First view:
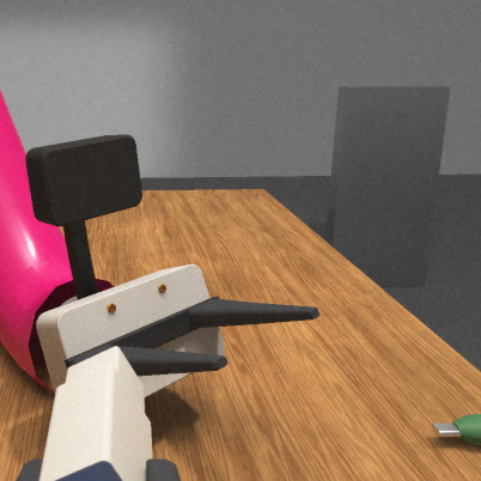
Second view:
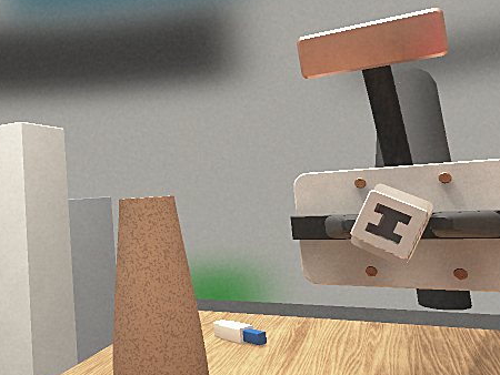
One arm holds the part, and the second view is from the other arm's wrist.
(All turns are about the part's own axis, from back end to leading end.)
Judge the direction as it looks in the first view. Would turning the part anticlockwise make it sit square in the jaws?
no
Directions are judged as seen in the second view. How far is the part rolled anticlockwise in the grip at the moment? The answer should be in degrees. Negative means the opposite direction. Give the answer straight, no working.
-28
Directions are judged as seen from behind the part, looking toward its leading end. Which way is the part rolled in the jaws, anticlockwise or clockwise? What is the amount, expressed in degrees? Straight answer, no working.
anticlockwise, 28 degrees
